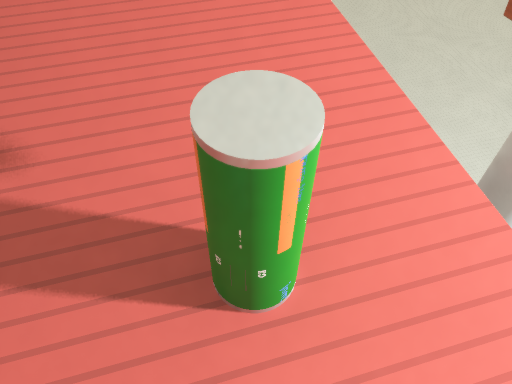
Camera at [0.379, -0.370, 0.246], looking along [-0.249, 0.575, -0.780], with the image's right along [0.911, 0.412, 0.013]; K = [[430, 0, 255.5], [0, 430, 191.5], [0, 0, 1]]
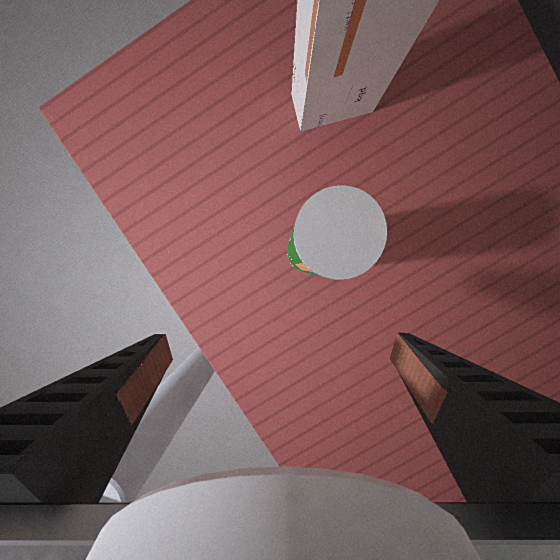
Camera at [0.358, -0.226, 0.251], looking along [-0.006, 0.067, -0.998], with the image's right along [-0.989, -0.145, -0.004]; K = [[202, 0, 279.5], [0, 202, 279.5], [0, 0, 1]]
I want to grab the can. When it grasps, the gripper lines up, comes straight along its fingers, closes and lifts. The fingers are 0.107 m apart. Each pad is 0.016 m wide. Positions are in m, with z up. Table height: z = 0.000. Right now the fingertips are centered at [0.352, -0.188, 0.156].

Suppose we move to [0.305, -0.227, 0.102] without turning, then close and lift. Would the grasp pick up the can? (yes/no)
no
